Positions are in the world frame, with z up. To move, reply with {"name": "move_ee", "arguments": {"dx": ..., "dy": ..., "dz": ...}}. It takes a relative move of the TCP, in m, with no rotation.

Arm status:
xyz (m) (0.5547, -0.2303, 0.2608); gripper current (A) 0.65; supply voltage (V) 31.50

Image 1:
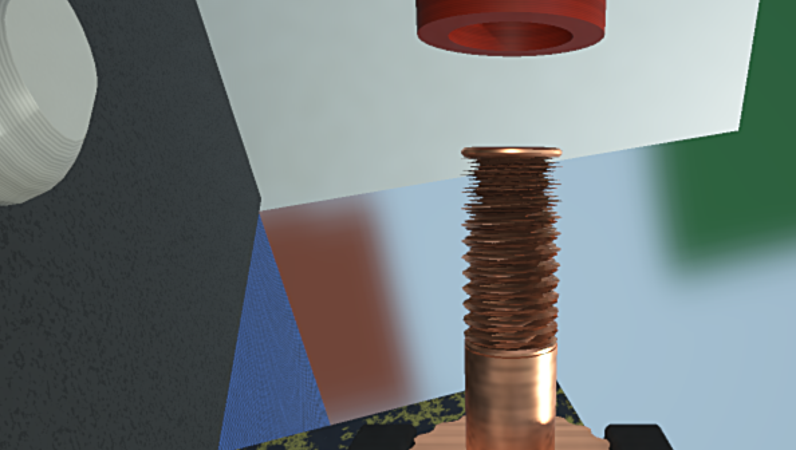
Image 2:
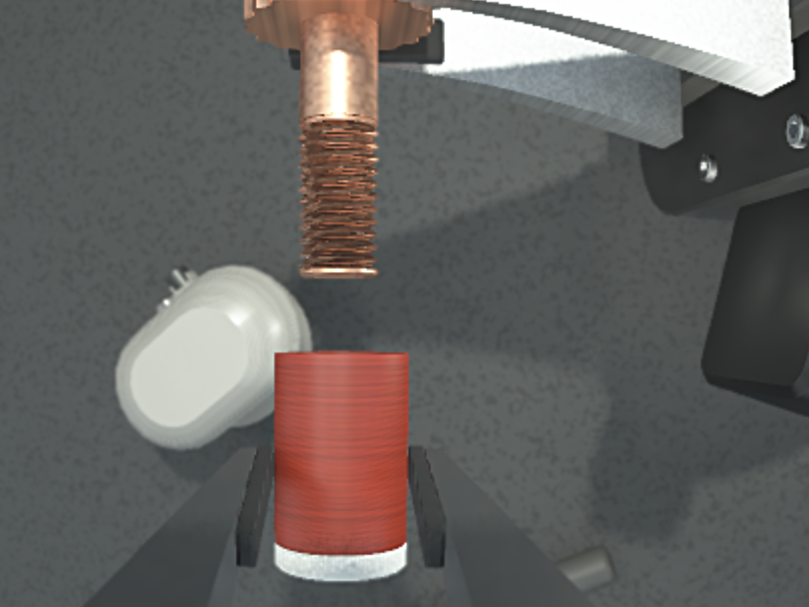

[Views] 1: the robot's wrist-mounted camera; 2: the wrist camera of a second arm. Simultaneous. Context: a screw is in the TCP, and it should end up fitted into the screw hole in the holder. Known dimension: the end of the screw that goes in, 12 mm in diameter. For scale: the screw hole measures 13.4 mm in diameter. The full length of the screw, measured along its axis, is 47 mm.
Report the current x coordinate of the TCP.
0.5547 m
